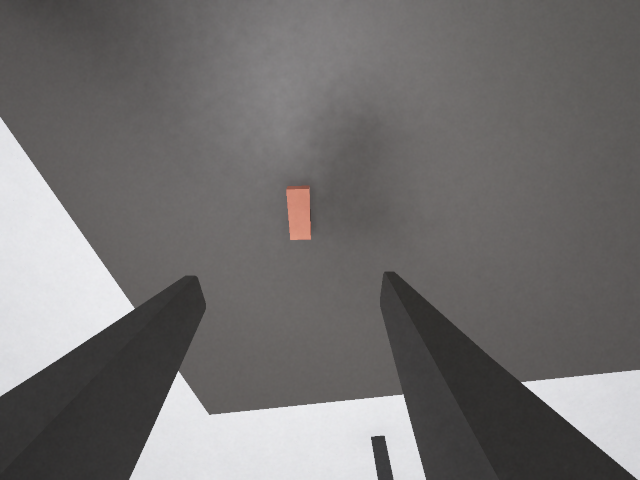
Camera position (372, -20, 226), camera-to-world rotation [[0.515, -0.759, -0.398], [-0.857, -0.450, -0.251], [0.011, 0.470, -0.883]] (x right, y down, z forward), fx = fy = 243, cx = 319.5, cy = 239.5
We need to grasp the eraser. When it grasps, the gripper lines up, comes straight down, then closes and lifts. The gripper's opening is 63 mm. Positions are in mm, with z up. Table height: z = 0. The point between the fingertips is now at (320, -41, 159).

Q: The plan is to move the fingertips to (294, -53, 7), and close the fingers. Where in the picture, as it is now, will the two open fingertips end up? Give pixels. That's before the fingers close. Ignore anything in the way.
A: (271, 210) and (337, 209)

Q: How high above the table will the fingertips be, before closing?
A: 7 mm

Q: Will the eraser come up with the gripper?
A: Yes
